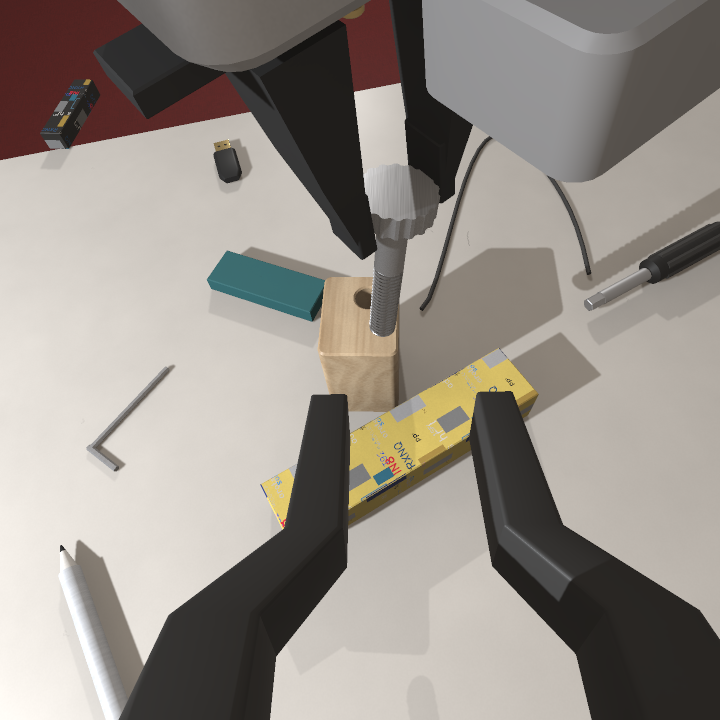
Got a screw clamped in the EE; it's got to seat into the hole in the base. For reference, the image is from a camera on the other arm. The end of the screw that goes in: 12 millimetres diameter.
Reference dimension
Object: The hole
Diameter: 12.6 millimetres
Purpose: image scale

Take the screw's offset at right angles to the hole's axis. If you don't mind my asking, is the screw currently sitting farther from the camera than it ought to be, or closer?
closer
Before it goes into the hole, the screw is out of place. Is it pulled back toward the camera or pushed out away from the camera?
Pulled back
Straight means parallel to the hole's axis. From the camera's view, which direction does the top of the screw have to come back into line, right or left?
Left
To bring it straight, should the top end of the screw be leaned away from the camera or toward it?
Lean it 3 degrees toward the camera.
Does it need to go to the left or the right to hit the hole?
left
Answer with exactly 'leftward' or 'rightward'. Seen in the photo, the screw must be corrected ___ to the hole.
leftward
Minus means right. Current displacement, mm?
-5.7 mm
